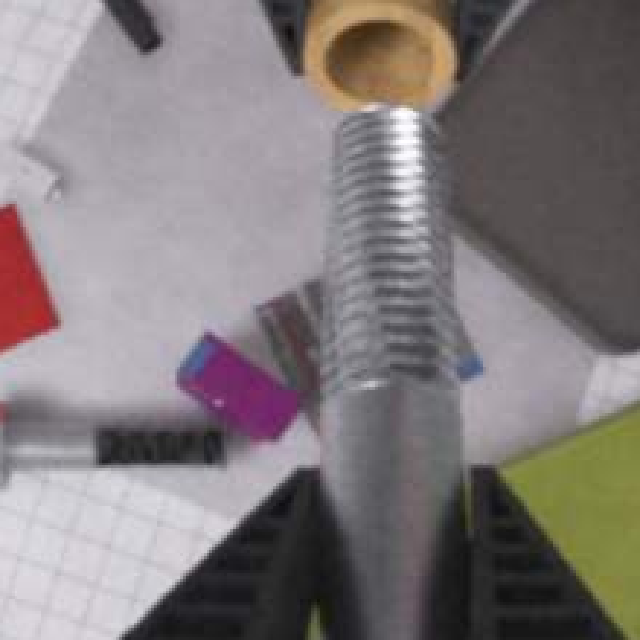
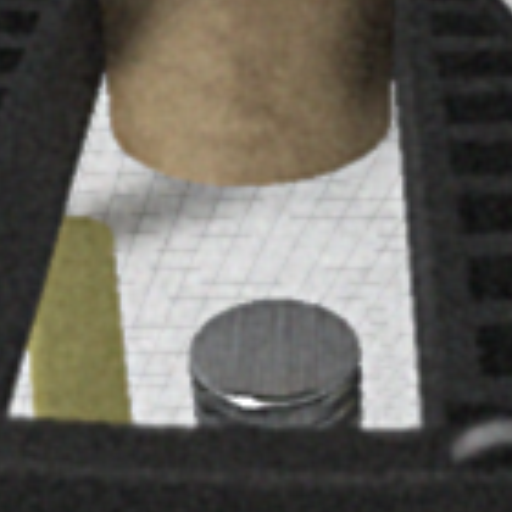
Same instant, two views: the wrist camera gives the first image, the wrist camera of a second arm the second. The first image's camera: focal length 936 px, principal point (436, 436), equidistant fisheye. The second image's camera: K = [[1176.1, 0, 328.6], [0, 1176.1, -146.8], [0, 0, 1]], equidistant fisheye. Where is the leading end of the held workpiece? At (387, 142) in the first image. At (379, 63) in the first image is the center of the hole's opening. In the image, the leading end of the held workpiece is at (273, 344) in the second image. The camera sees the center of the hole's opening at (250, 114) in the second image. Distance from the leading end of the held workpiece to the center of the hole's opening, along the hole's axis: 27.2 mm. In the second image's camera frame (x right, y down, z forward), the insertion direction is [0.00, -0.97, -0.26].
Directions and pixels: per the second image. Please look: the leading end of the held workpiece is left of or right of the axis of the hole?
right
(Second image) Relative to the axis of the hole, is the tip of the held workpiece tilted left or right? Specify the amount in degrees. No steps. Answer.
left, 1°
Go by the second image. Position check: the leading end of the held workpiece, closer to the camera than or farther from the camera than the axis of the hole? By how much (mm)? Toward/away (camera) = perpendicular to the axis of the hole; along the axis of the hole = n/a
closer, 4.5 mm
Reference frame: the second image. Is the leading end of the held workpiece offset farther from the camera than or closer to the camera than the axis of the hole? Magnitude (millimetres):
closer, 4.5 mm
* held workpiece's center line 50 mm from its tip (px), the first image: (390, 389)
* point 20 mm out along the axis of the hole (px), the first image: (376, 132)
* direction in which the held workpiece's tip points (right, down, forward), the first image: [-0.04, -0.87, 0.48]
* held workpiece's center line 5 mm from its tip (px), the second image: (276, 378)
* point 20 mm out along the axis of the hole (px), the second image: (256, 271)
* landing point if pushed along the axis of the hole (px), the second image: (267, 134)
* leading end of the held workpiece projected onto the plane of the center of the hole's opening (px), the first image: (390, 46)
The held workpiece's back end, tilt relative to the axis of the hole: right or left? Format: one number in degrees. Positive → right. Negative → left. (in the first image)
1
